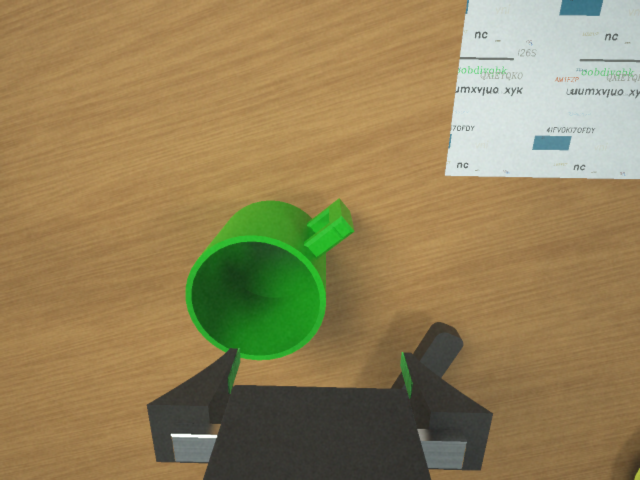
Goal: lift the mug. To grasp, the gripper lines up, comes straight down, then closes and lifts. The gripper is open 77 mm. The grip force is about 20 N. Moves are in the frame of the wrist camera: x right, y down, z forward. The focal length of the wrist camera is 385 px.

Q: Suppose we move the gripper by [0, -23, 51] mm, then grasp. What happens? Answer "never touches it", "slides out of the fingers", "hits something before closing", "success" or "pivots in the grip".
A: success
